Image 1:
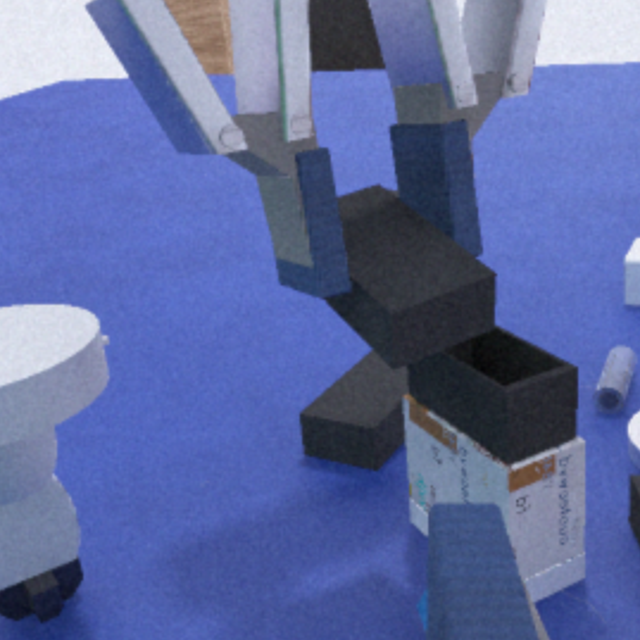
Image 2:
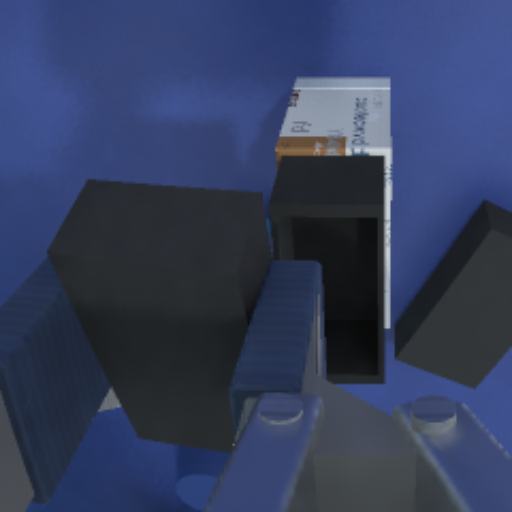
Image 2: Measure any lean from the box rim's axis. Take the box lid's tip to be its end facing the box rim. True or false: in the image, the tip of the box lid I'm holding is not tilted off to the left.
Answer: True

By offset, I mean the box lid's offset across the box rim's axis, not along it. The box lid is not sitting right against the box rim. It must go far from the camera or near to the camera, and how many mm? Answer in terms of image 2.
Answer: Far from the camera, by 6.8 mm.

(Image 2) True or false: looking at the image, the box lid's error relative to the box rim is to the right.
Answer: False

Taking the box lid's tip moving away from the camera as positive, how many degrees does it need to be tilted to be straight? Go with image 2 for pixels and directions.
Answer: 13°

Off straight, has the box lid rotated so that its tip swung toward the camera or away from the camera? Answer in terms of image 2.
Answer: Toward the camera

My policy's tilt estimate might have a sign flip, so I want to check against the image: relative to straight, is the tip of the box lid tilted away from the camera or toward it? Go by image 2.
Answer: The tip is tilted toward the camera.
